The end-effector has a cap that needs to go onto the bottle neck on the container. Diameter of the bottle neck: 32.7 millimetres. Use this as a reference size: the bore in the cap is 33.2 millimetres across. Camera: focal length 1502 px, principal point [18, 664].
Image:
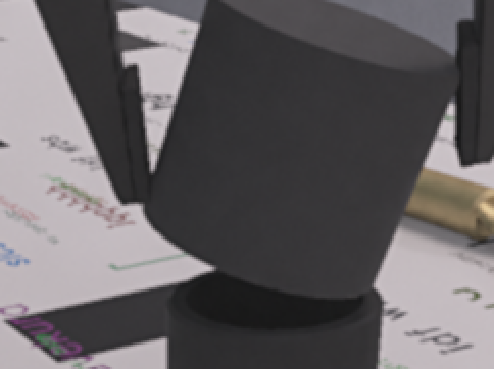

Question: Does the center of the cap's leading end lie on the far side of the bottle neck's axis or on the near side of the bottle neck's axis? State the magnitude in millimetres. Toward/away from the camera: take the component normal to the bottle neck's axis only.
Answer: 0.6 mm to the far side
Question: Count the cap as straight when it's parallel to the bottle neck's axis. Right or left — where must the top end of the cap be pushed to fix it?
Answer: It must be pushed to the left.
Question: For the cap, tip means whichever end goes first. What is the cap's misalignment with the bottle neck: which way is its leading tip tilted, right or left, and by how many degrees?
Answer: Left, 18 degrees
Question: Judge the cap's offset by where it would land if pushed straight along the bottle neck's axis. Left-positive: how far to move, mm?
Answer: -2.7 mm
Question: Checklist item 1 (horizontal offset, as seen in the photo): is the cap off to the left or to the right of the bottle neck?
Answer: Left
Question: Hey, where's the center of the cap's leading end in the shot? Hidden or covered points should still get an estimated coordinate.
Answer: [258, 243]
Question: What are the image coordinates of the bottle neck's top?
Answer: [274, 296]
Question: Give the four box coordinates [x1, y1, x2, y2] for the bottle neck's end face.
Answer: [170, 262, 378, 335]
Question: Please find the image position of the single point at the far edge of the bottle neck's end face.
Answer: [275, 262]
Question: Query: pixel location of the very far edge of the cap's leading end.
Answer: [259, 207]
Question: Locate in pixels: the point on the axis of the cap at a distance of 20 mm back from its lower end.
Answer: [306, 111]
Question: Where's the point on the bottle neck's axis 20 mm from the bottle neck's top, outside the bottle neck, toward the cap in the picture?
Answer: [279, 163]
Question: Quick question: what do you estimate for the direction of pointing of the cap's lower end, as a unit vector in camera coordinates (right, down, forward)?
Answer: [-0.25, 0.79, 0.56]
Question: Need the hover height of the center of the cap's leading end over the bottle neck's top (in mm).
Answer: 8.0
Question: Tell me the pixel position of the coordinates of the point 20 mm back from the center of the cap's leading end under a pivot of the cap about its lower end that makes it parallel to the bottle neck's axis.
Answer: [262, 105]
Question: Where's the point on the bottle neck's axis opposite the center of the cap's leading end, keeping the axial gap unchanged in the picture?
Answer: [276, 245]
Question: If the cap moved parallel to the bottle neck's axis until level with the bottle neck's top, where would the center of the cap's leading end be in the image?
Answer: [256, 295]
